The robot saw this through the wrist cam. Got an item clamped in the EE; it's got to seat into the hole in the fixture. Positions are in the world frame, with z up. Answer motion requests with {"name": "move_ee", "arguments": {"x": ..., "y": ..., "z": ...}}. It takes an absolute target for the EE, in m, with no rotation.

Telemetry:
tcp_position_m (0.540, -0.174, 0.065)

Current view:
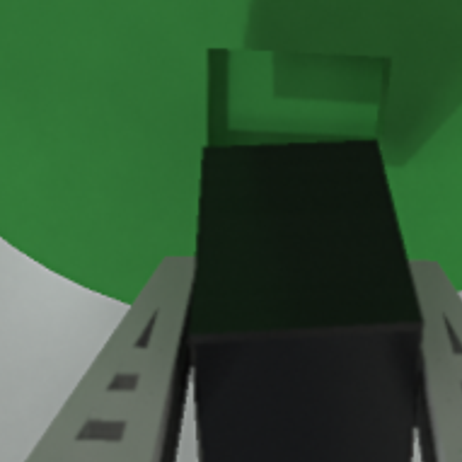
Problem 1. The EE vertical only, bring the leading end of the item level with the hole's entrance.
{"name": "move_ee", "arguments": {"x": 0.540, "y": -0.174, "z": 0.054}}
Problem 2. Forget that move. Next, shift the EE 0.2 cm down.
{"name": "move_ee", "arguments": {"x": 0.540, "y": -0.174, "z": 0.063}}
